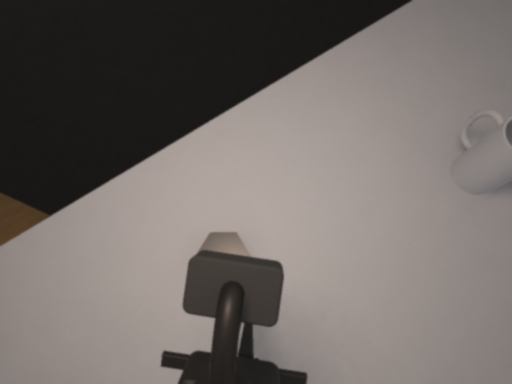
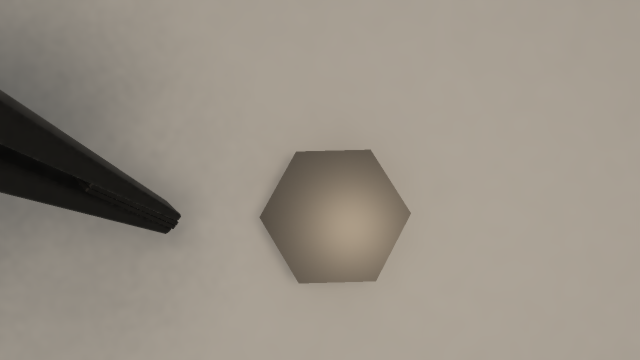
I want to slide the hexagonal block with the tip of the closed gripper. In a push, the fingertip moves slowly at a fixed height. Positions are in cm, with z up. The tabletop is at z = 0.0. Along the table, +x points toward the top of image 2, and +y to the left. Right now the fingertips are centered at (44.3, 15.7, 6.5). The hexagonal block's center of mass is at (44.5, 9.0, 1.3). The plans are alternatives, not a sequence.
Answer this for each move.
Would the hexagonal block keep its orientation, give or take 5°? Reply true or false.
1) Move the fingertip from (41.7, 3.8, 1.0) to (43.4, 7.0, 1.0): true
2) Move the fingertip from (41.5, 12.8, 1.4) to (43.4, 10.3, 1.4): true
